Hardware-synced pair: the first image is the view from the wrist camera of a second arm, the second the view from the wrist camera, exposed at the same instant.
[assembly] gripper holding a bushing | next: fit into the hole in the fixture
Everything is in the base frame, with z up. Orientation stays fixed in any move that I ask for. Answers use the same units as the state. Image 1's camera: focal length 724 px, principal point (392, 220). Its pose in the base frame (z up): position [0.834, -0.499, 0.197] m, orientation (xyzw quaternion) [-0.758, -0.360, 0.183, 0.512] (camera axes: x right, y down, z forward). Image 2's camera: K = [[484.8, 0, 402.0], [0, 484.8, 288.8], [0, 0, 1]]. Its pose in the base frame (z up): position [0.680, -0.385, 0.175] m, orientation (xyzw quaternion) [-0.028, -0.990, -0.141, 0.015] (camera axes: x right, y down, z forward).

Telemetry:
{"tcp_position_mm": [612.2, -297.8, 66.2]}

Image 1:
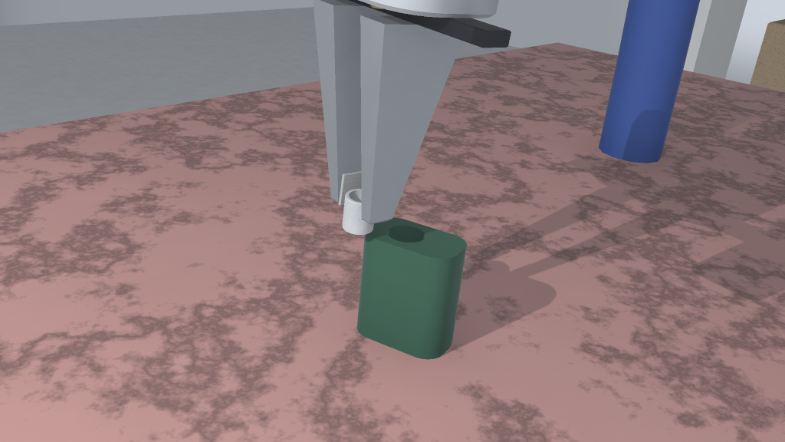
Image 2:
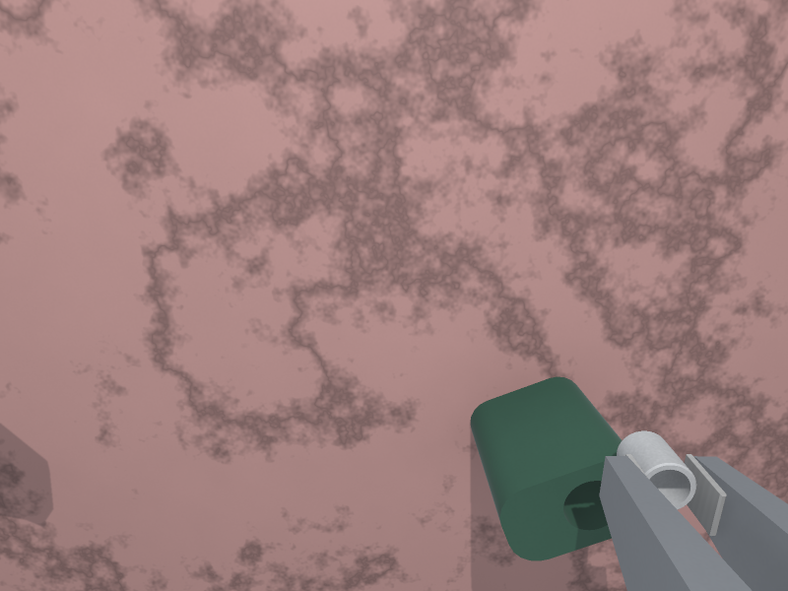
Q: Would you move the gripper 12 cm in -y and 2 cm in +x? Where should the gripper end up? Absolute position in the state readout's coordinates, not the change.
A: [632.2, -417.8, 66.2]

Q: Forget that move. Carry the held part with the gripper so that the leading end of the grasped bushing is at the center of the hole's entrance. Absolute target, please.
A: [623.5, -277.2, 61.9]
